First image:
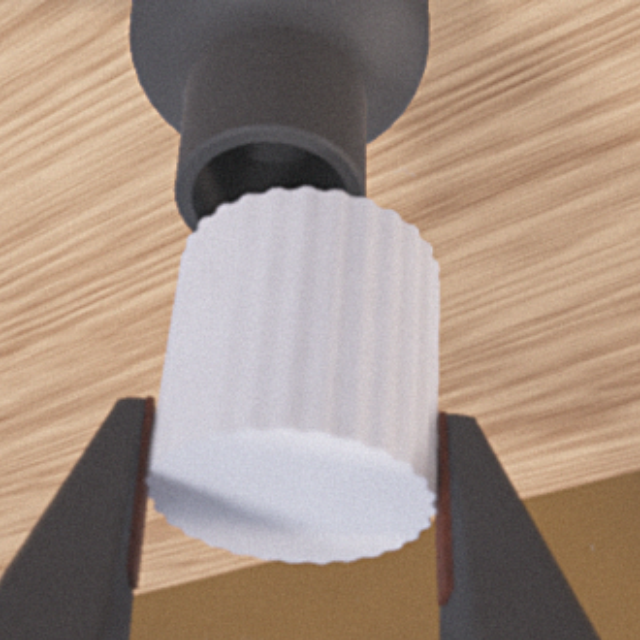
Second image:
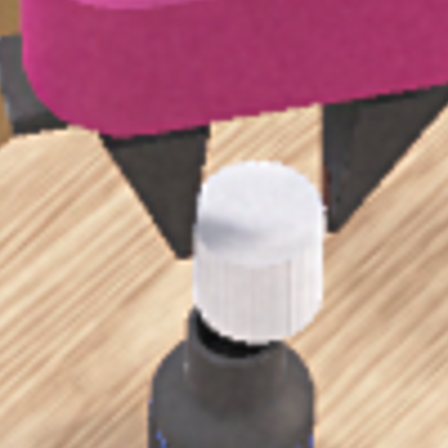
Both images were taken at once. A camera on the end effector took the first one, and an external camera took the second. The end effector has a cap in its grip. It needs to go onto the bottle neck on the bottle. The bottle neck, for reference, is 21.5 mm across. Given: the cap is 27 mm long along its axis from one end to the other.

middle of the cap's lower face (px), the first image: (309, 278)
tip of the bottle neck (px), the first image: (269, 201)
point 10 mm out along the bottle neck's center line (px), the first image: (265, 271)
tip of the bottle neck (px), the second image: (235, 325)
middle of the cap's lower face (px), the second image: (258, 290)
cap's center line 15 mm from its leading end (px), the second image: (257, 248)
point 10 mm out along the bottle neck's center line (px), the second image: (236, 296)
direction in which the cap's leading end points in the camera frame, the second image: [0.00, 0.56, 0.83]
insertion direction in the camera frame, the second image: [-0.03, 0.59, 0.80]
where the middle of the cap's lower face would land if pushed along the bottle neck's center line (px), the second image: (256, 321)
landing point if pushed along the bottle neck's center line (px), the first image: (311, 204)
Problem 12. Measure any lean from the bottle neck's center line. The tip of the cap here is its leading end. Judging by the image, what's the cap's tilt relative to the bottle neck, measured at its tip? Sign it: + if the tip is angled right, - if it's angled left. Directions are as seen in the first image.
2°
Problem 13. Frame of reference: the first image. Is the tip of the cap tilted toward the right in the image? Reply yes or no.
yes
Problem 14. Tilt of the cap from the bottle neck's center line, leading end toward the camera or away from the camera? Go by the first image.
toward
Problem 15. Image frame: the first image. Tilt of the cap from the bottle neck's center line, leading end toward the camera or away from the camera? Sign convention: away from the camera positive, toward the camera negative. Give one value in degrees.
-2
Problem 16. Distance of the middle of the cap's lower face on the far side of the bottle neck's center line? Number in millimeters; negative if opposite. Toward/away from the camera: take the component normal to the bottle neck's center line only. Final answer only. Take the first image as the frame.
0.1
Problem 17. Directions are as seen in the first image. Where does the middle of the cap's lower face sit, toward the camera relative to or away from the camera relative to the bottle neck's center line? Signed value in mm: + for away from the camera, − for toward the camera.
0.1
